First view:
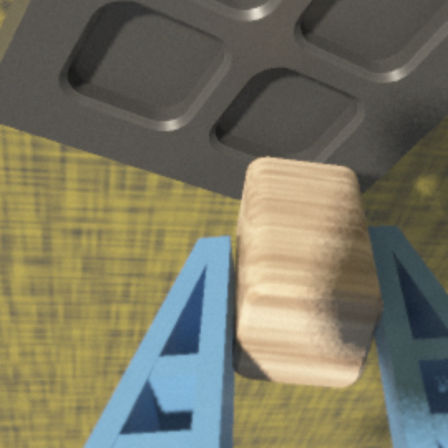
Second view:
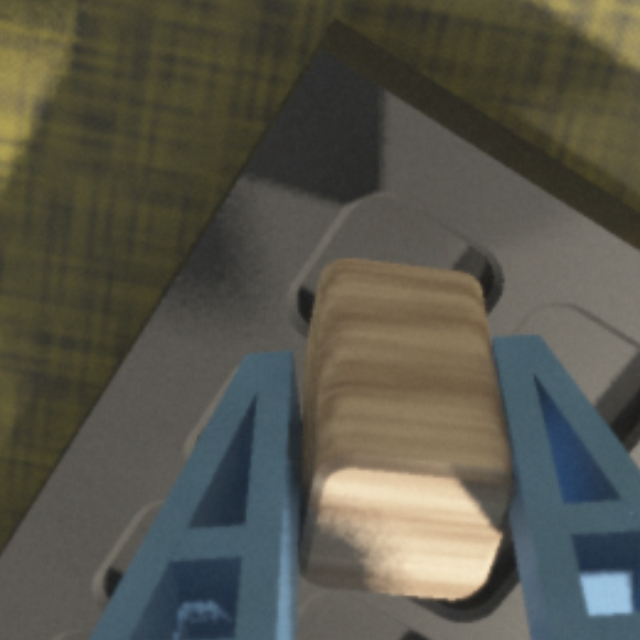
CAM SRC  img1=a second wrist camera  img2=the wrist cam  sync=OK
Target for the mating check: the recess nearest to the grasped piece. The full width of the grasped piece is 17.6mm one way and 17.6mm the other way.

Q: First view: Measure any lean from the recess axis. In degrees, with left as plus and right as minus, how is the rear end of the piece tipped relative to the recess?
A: +2°
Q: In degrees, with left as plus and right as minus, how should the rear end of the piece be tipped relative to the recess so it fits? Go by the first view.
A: -2°
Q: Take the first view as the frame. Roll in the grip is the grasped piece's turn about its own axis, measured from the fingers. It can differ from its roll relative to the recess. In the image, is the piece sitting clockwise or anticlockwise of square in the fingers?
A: clockwise
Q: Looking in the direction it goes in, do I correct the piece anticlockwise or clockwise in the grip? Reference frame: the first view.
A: anticlockwise
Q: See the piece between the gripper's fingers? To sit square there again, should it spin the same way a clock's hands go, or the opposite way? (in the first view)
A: It should spin the opposite way to a clock's hands, by 13°.
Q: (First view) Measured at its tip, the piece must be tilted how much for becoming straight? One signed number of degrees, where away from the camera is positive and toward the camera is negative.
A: -14°
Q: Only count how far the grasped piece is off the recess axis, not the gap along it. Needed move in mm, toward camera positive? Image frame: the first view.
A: 3.1 mm
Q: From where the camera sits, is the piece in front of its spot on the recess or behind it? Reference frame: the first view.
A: behind
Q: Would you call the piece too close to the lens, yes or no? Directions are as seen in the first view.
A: No
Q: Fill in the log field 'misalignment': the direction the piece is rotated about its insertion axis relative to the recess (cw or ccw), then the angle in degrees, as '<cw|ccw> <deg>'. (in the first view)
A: ccw 23
